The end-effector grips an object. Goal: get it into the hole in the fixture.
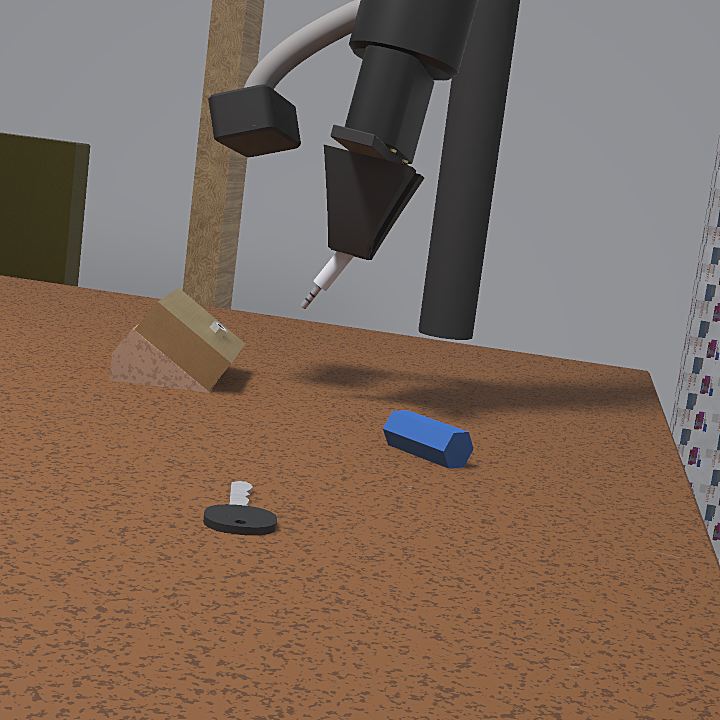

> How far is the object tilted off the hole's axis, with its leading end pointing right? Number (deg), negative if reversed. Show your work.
Leading end at (302, 307)
30 mm back along its center line: (339, 261)
If it were straight, that would be at (340, 262)
The difference has a component of 1.8 px left
At about 1.98 px/mm, that's 1.8 / 1.98 = 0.9 mm
Its tail end leans asin(0.9 / 30) = 2° that way, so its leading end points right
=> 2

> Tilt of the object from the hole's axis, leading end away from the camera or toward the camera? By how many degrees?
toward, 2°
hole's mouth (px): (220, 326)
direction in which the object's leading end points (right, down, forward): [-0.63, 0.77, 0.11]
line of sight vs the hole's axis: 79°
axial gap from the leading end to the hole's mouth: 38.9 mm
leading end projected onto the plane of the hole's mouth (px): (253, 364)
